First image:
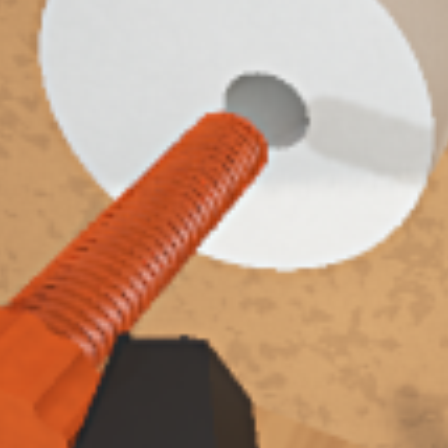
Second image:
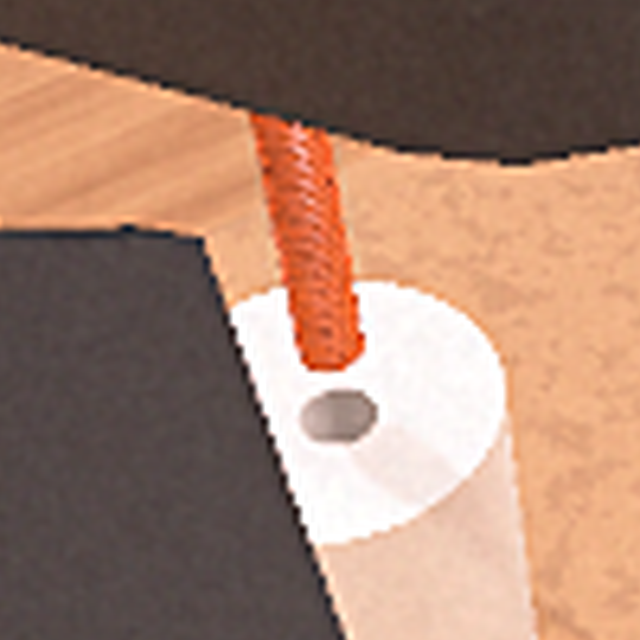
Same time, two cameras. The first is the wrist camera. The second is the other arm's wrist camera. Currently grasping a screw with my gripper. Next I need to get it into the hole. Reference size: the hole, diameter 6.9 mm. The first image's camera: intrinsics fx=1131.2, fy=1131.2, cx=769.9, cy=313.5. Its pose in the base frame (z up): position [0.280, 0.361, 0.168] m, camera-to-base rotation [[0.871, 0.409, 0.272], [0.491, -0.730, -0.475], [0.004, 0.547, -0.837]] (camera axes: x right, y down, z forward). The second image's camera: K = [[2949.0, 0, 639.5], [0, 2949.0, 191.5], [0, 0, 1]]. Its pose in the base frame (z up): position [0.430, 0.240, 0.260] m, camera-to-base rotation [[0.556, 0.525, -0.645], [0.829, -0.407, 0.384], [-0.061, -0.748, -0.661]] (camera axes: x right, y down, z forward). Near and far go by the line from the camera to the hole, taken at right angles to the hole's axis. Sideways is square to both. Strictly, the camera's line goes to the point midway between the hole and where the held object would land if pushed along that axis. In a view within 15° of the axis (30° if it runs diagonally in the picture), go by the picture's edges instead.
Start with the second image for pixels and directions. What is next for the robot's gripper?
It's lined up and straight, so slide it straight in.
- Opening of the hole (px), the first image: [266, 111]
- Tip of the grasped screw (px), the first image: [231, 145]
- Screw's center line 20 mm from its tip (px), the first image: [106, 279]
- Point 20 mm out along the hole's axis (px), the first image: [159, 227]
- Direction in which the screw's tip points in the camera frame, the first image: [0.00, -0.55, 0.84]
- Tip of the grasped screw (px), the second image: [331, 351]
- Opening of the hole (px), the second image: [338, 416]
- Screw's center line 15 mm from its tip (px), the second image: [307, 219]
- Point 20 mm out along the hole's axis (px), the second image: [306, 245]
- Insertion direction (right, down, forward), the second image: [0.06, 0.75, 0.66]
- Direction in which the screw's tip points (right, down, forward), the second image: [0.06, 0.75, 0.66]
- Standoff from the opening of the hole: 7.6 mm
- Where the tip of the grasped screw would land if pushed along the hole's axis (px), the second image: [342, 413]
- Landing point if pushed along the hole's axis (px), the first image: [267, 106]
